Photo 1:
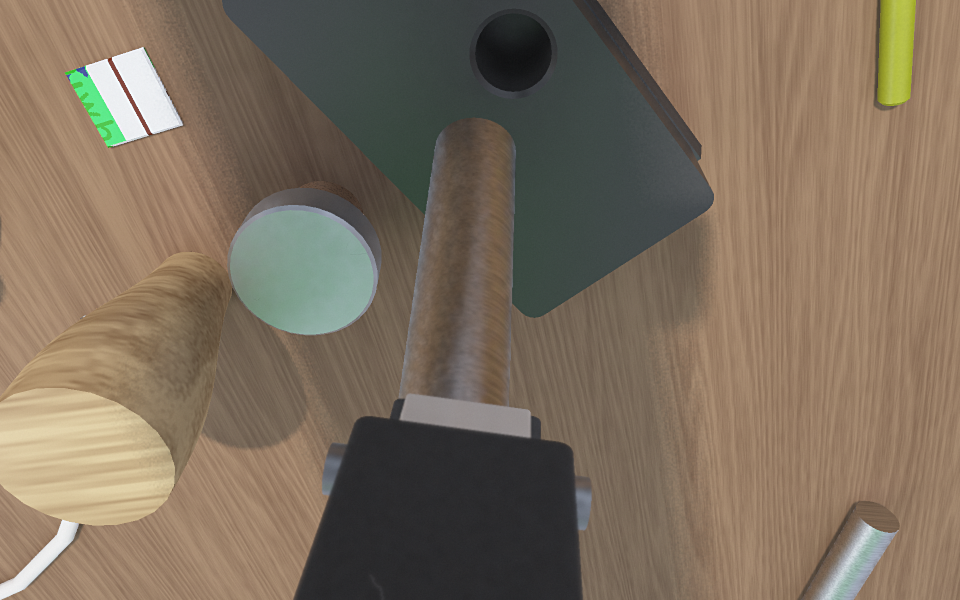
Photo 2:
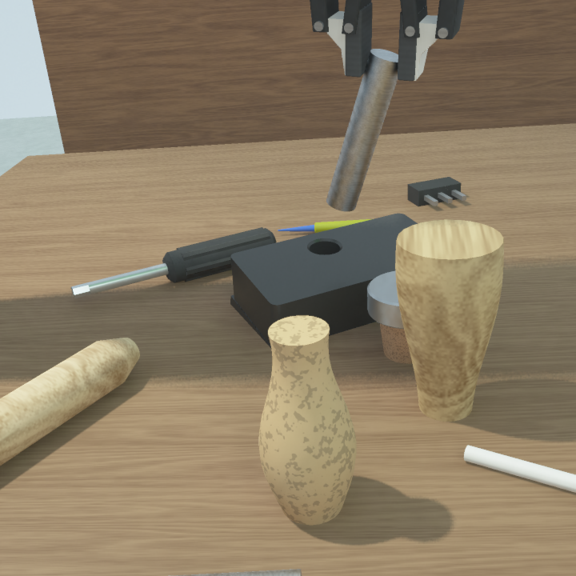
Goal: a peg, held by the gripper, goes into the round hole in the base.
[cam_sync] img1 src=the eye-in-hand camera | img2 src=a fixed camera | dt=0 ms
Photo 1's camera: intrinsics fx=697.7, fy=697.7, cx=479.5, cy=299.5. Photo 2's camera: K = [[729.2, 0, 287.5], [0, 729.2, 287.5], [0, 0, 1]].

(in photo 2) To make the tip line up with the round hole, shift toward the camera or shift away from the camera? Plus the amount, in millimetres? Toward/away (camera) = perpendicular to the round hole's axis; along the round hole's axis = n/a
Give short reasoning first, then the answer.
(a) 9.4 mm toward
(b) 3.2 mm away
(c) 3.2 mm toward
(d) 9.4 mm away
Photo 2: tip at (340, 203), round hole at (324, 246)
Photo 1: tip at (475, 151), round hole at (513, 55)
Let g be the gap along the axis, d the offset away from photo 2's camera, and s the offset to the right in photo 2
s ≈ 9.0 mm
In photo 2 it looks 23.4 mm out along the axis: 0.88 g + 0.47 d - 0.01 s = 23.4
In photo 1 it looks -7.0 mm across the axis (right is positive): 0.97 d + 0.23 s = -7.0
Solving: g = 31.7 mm, d = -9.4 mm
=> d

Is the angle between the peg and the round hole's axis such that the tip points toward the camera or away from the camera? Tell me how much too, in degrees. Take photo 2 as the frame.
4° away

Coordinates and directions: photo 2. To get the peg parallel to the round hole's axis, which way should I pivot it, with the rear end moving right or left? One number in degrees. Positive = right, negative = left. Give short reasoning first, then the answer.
Tip at (340, 203)
50 mm back along its center line: (367, 119)
If it were straight, that would be at (341, 114)
The difference has a component of 25.5 px right
At about 1.96 px/mm, that's 25.5 / 1.96 = 13.0 mm
Its rear end leans asin(13.0 / 50) = 15° that way, so its tip points left
=> -15
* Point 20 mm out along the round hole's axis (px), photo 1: (512, 82)
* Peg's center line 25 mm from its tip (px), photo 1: (468, 237)
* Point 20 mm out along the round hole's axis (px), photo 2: (324, 215)
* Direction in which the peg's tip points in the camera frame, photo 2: [-0.23, 0.79, 0.57]
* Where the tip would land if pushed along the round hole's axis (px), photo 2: (340, 254)
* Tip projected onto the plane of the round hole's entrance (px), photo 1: (482, 100)
